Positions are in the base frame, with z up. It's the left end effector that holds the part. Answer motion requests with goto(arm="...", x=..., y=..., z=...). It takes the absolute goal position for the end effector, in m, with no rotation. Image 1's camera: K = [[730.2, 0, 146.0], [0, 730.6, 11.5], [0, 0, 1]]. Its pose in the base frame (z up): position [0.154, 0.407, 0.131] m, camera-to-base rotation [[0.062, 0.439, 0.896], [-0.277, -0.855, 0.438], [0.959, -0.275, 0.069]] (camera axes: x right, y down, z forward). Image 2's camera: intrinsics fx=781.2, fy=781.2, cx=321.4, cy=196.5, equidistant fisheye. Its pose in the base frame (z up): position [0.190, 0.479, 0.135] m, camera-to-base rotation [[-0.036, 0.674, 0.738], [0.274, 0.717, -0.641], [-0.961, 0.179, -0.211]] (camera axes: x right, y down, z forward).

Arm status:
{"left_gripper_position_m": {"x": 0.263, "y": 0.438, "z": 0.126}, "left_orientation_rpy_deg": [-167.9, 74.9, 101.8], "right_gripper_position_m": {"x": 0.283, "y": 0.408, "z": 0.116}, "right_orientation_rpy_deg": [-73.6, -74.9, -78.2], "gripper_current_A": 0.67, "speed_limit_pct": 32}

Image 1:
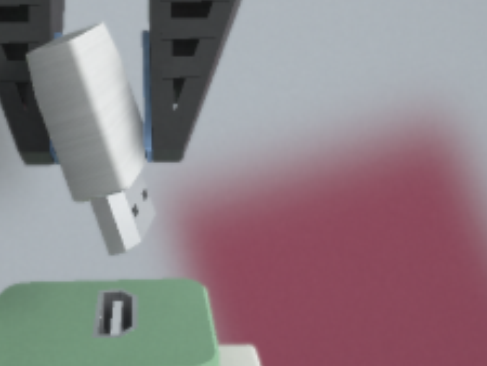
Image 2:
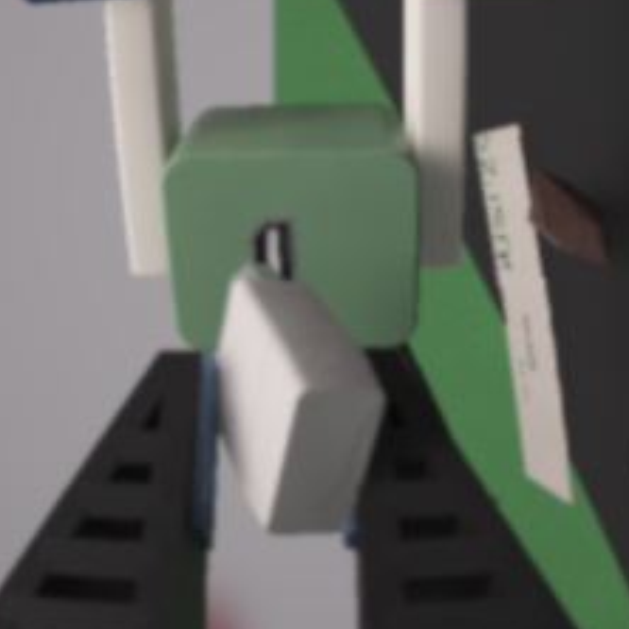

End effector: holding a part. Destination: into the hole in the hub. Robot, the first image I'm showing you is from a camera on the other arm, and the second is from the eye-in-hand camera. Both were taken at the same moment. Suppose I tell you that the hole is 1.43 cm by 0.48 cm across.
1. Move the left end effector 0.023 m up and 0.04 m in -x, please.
goto(arm="left", x=0.223, y=0.438, z=0.149)

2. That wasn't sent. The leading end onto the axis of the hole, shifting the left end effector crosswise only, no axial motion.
goto(arm="left", x=0.263, y=0.439, z=0.123)
